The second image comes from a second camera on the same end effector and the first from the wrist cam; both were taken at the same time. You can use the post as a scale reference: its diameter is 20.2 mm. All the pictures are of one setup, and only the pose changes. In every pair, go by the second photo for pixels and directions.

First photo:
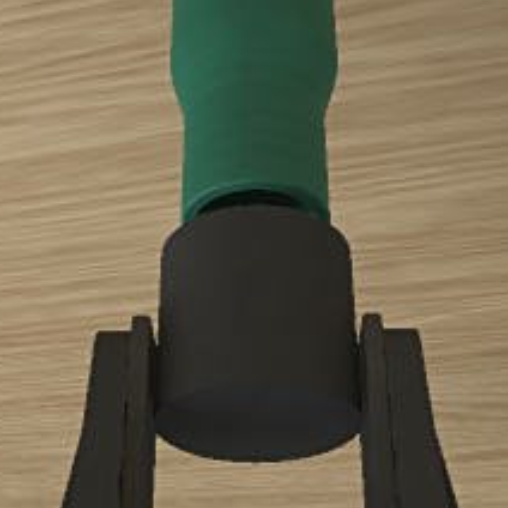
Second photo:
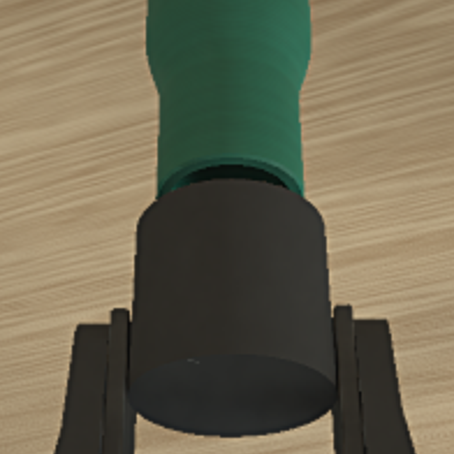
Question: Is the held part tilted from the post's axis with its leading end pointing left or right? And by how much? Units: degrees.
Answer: 0.0 deg
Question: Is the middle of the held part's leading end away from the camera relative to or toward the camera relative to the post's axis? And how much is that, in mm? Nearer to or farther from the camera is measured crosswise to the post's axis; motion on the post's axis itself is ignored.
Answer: 0 mm
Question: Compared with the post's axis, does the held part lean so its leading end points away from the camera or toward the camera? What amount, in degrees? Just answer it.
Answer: 0.0 deg
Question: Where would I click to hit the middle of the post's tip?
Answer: (230, 201)
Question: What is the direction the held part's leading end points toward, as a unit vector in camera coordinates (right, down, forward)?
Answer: [0.00, -0.85, 0.53]

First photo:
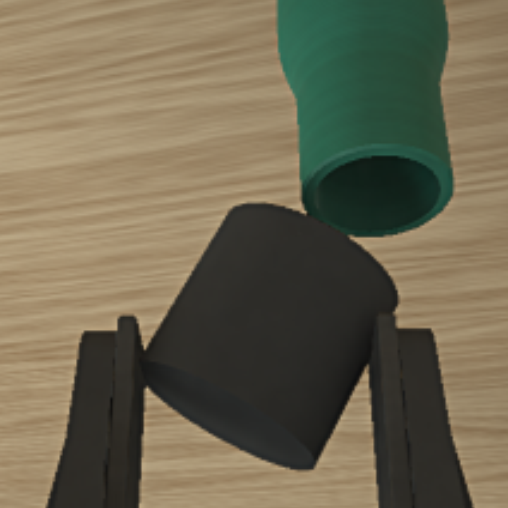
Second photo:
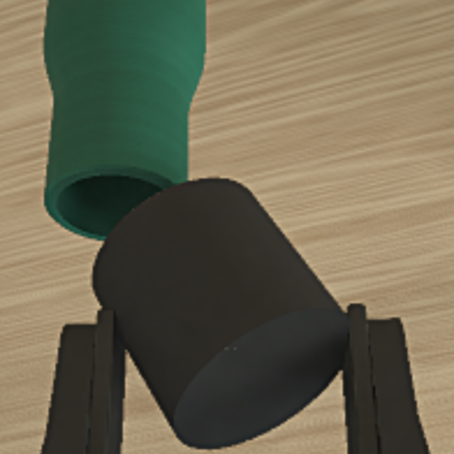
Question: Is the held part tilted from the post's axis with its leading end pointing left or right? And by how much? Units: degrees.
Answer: 27.2 deg left
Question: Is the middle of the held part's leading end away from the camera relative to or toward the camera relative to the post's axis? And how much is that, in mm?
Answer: 4 mm toward
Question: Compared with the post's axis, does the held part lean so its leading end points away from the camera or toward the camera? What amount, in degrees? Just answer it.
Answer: 13.0 deg away
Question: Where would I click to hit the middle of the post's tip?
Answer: (115, 208)
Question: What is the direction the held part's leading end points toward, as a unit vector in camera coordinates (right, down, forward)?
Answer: [-0.47, -0.67, 0.57]

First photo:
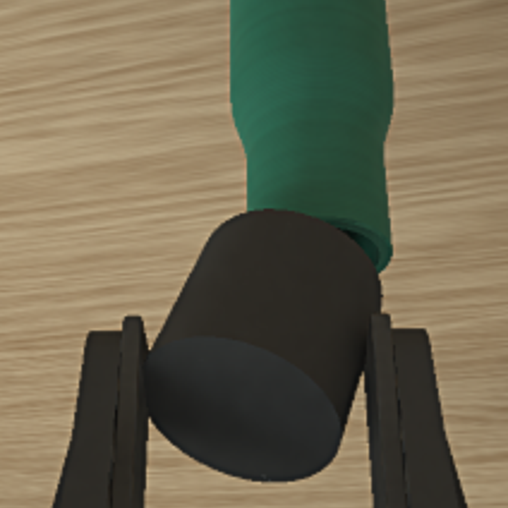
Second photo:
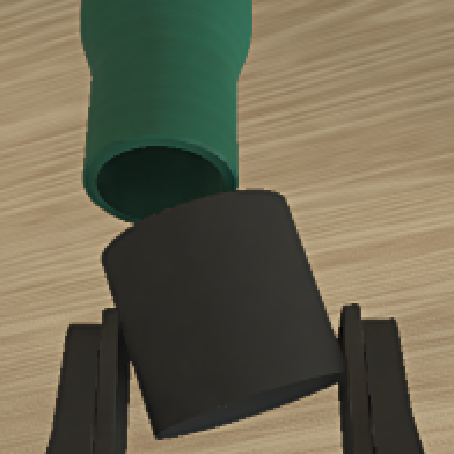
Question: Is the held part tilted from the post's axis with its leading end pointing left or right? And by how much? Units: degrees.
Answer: 18.6 deg left
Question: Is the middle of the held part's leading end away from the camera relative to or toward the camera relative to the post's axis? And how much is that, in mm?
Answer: 2 mm away
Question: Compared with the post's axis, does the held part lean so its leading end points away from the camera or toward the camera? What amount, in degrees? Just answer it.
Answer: 15.9 deg toward
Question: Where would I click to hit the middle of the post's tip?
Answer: (160, 186)
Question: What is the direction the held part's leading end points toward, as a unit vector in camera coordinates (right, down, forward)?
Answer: [-0.31, -0.92, 0.26]

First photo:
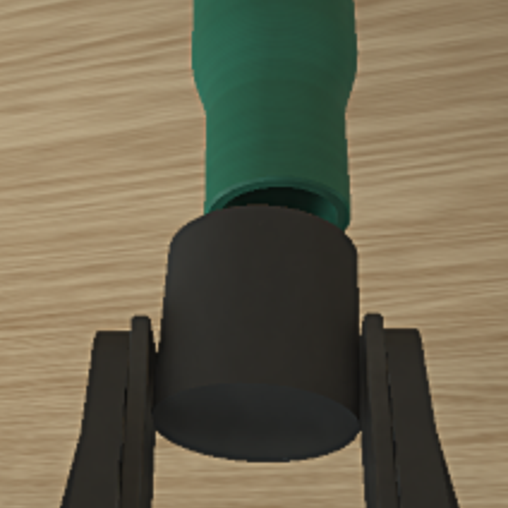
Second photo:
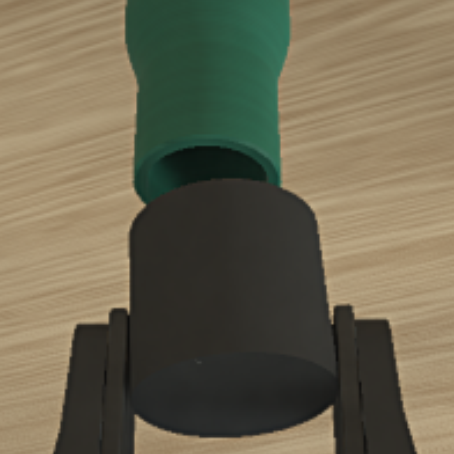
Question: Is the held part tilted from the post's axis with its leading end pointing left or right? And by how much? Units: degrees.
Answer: 3.1 deg left
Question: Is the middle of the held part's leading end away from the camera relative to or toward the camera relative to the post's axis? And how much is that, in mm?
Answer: 2 mm away
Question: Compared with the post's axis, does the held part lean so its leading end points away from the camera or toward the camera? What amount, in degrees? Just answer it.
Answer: 0.8 deg toward
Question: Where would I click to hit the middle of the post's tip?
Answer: (207, 184)
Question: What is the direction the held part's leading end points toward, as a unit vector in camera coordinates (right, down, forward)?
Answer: [-0.05, -0.84, 0.53]
